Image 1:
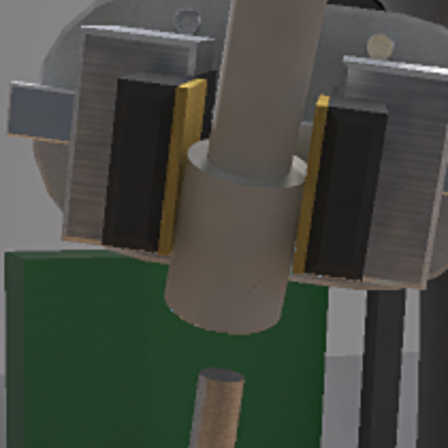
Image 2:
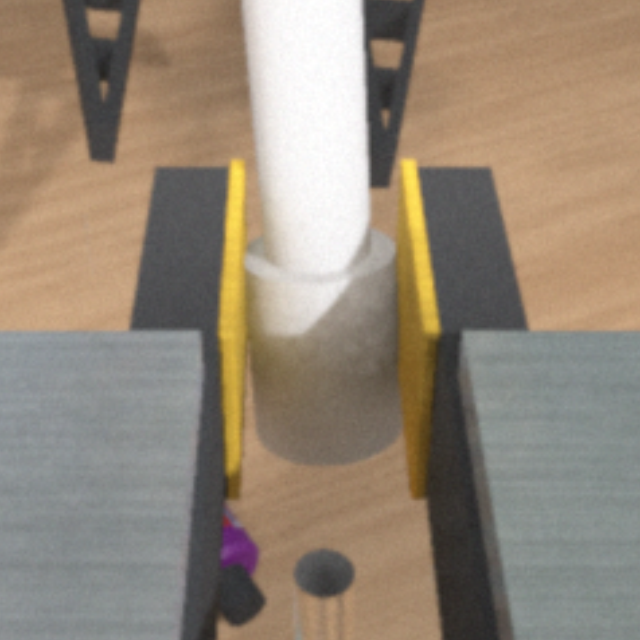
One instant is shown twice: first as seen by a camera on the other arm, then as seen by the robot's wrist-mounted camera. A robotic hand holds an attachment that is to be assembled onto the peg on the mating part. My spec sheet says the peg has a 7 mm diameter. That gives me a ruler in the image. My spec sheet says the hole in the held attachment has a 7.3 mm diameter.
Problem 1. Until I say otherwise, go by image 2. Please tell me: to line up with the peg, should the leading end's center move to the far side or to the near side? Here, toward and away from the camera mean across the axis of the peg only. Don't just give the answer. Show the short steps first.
Image 2: leading end at (329, 426), peg at (324, 573)
Image 1: leading end at (222, 306), peg at (221, 375)
Let g be the gap along the axis, d the offset away from image 2's camera, and s the offset to the right in image 2
s ≈ 0.6 mm
In image 2 it looks 16.2 mm out along the axis: 0.65 g + 0.76 d = 16.2
In image 1 it looks 9.8 mm out along the axis: 0.96 g - 0.28 d + 0.02 s = 9.8
Solving: g = 13.1 mm, d = 10.1 mm
=> near side

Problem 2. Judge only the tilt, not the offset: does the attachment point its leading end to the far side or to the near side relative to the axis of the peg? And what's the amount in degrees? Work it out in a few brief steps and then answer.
If it were straight, the attachment would be seen about 47° from end-on
It's seen about 59° from end-on
Its back end leans 59 - 47 = 12° to the far side, so its leading end points to the near side
=> near side, 12 degrees

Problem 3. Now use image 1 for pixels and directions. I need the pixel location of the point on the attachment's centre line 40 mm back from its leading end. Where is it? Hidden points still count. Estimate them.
(273, 33)

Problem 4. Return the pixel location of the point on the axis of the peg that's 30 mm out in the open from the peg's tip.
(249, 180)

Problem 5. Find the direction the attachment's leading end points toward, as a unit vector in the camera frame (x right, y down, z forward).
[-0.16, 0.81, 0.57]

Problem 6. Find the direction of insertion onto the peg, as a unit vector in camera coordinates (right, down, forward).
[-0.13, 0.92, 0.38]

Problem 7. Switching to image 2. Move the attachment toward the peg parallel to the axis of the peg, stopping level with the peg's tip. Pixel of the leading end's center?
(329, 506)

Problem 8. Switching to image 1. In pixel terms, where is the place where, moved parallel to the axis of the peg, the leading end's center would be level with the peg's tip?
(210, 392)
